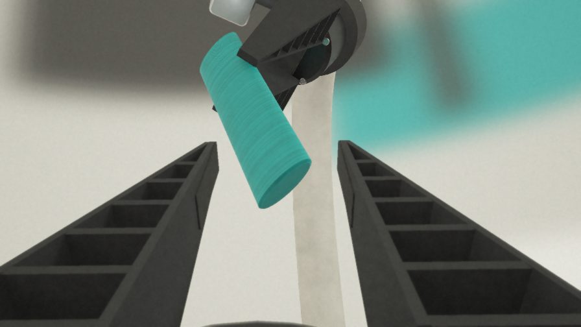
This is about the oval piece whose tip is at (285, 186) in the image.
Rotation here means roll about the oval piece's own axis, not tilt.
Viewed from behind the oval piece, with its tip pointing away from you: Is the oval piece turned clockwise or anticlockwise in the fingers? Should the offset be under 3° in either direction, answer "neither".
Anticlockwise

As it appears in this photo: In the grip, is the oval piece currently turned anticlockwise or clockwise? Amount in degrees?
Clockwise, 16.3°

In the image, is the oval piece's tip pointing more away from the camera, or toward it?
Toward
